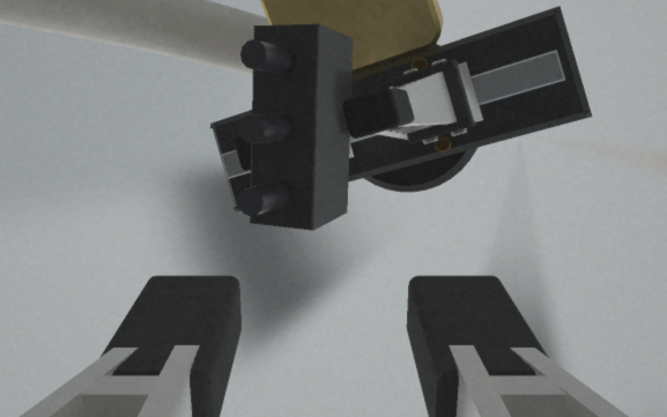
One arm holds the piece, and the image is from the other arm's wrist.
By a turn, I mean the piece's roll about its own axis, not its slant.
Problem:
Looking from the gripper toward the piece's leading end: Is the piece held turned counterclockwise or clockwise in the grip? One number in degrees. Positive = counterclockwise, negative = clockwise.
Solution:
19
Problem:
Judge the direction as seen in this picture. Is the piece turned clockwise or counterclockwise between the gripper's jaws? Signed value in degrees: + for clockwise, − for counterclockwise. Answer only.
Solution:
19
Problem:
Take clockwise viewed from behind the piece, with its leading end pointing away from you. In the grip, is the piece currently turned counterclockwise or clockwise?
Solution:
counterclockwise
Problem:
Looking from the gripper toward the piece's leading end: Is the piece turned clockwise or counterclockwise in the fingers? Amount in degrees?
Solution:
19° counterclockwise
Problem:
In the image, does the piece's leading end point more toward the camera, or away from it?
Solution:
toward
